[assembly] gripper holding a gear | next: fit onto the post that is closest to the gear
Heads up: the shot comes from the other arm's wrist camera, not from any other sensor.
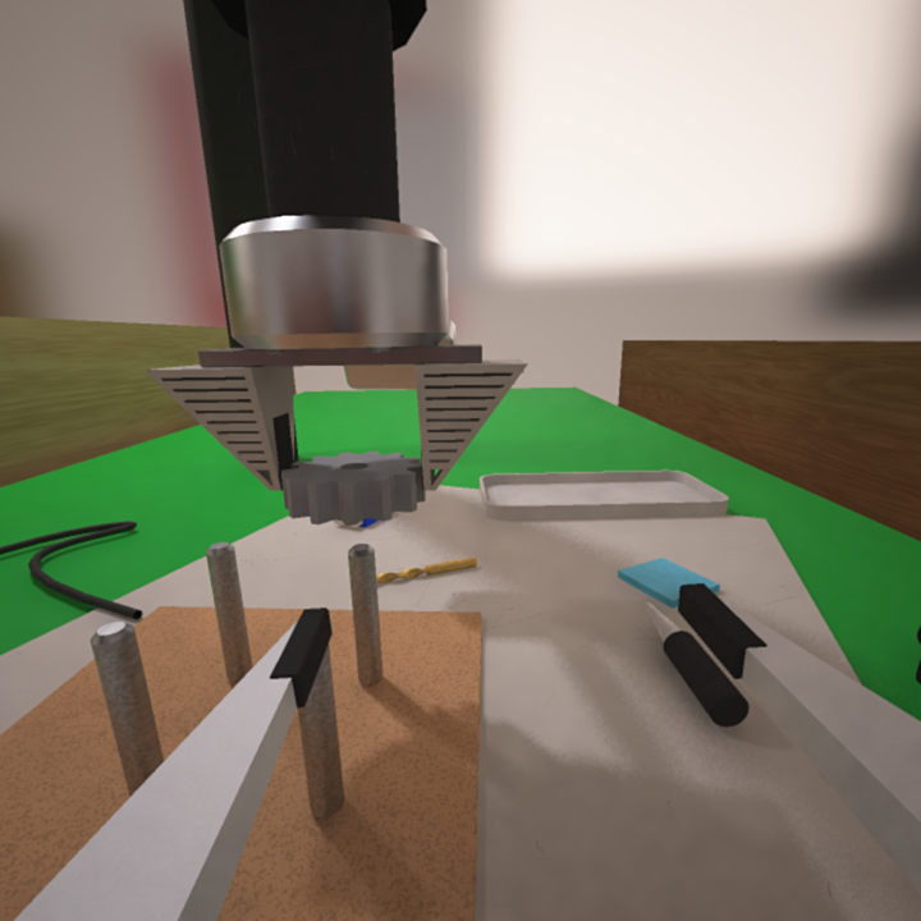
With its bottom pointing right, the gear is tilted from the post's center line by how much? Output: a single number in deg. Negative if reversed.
0

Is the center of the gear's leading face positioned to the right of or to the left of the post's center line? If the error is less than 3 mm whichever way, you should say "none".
none
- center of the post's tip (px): [360, 546]
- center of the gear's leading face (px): [357, 501]
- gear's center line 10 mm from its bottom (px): [355, 476]
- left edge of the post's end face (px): [352, 547]
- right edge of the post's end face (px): [369, 546]
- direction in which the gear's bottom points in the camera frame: [0.02, 0.97, 0.26]
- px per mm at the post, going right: 2.6
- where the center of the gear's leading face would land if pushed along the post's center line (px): [360, 546]
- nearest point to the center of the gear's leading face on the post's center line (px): [357, 501]
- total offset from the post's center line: 0 mm
